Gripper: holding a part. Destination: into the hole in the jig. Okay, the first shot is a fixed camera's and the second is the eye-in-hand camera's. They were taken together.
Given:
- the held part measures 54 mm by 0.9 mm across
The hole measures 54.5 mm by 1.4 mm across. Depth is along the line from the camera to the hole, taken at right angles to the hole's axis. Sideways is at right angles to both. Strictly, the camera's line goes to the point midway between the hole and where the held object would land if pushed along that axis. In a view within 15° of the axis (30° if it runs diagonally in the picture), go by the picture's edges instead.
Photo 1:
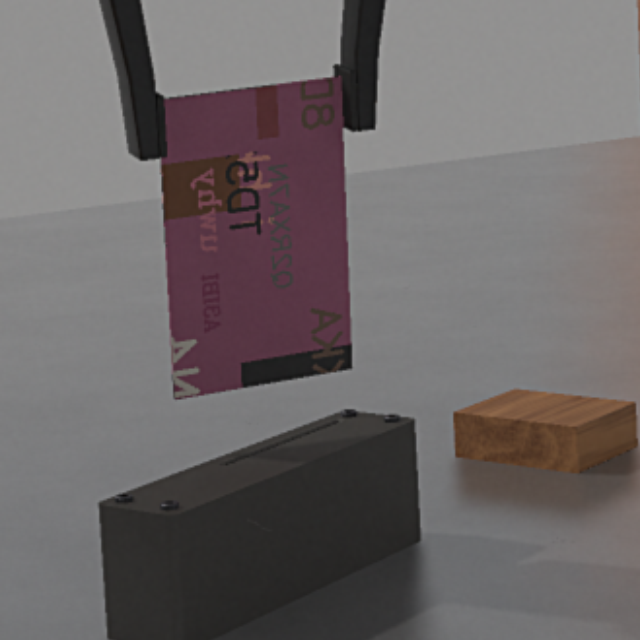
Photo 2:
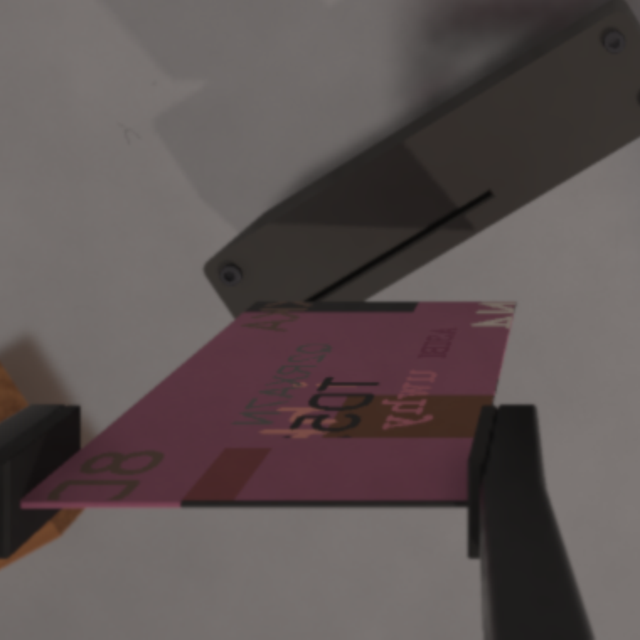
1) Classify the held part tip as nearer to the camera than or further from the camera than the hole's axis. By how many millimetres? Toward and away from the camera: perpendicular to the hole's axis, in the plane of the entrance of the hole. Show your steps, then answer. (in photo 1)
Photo 1: leading end at [264, 384], hole at [284, 441]
Photo 2: leading end at [386, 303], hole at [388, 254]
Let g be the gap along the axis, d the offset away from photo 1's camera, and s the offset to the right in photo 1
s ≈ -4.6 mm
In photo 1 it looks 16.4 mm out along the axis: 0.97 g + 0.24 d = 16.4
In photo 2 it looks 8.5 mm out along the axis: 0.4 g + 0.9 d + 0.2 s = 8.5
Solving: g = 16.1 mm, d = 3.3 mm
Answer: 3.3 mm further

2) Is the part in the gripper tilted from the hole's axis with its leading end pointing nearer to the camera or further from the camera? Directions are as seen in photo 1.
Further

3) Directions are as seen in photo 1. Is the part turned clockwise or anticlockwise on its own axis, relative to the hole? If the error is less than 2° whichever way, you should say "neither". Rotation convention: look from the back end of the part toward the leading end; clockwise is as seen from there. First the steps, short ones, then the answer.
Across its leading end, its midline runs from [178, 399] to [347, 369]
Matched to the hole, that would run from [208, 411] to [317, 358]
So it's rolled about 32° clockwise
Answer: Clockwise
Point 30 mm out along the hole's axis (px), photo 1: [278, 337]
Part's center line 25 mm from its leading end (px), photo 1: [260, 299]
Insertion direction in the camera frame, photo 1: [0.06, 0.99, 0.10]
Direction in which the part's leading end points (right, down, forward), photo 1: [0.05, 0.97, 0.22]
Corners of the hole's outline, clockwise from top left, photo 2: [290, 309], [485, 192], [488, 197], [293, 314]
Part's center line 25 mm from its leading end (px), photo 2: [359, 342]
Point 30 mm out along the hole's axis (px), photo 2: [352, 308]
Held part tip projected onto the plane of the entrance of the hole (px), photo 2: [402, 275]
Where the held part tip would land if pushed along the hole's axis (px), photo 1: [267, 439]

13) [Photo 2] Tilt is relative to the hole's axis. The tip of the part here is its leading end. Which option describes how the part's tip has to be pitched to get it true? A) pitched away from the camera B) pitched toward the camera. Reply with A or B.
B
